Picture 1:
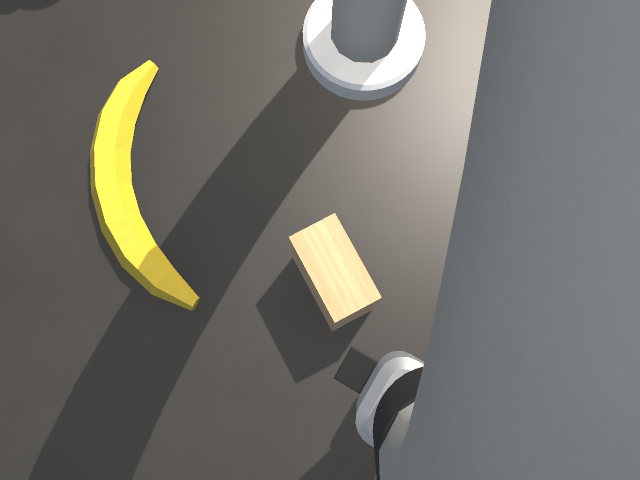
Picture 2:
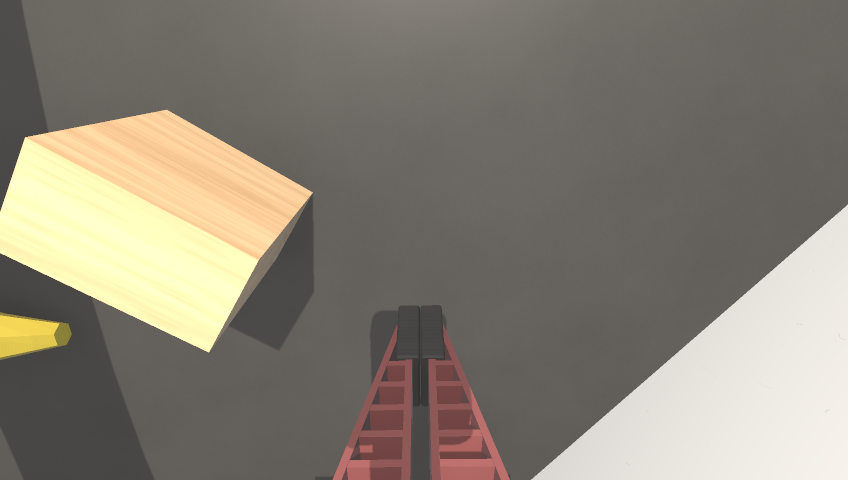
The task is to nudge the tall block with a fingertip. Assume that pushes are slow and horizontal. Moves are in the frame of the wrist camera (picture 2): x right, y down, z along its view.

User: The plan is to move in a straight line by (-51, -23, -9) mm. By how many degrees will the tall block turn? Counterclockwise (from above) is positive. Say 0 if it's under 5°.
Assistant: 0

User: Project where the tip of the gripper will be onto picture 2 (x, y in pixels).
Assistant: (250, 258)

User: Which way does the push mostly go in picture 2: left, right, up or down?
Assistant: left

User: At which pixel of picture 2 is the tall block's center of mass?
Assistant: (184, 214)

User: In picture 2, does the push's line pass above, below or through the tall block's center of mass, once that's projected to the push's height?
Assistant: Through it
